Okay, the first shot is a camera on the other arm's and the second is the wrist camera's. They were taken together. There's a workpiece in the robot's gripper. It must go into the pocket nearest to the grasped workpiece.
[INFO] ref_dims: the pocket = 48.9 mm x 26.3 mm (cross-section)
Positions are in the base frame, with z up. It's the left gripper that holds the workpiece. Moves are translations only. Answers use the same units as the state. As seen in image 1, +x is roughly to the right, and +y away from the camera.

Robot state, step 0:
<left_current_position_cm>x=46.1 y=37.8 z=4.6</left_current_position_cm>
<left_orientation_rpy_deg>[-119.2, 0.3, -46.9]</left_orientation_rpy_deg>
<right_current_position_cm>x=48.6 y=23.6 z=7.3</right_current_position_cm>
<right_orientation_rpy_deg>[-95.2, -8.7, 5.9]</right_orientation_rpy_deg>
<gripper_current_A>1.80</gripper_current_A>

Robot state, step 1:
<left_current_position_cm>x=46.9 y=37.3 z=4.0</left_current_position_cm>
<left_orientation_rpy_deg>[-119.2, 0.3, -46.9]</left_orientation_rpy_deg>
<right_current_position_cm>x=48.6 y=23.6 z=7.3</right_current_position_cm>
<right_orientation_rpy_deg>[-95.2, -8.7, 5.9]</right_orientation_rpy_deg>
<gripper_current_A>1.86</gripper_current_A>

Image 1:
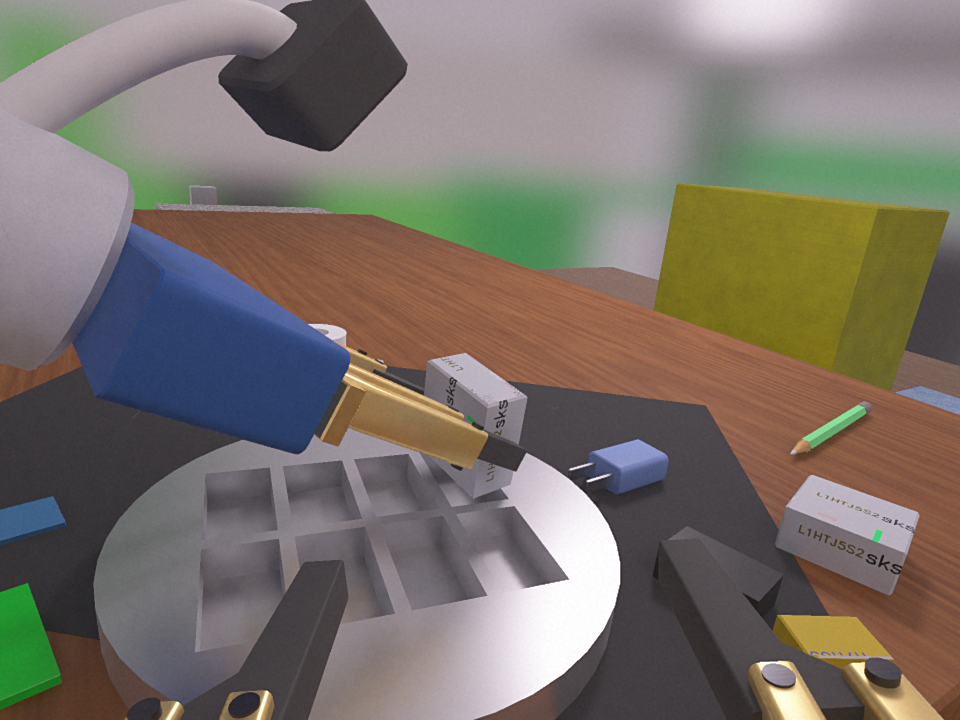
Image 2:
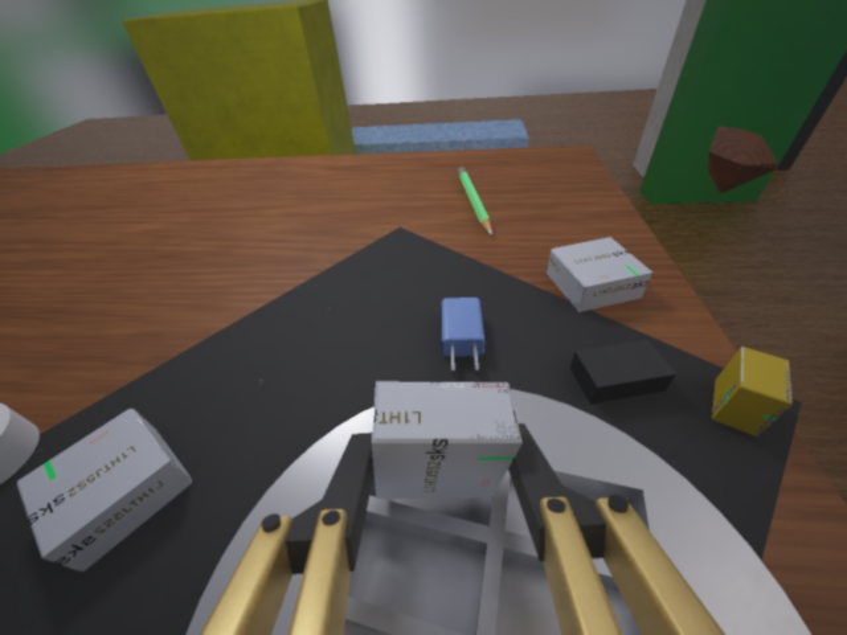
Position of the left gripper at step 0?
x=46.1 y=37.8 z=4.6
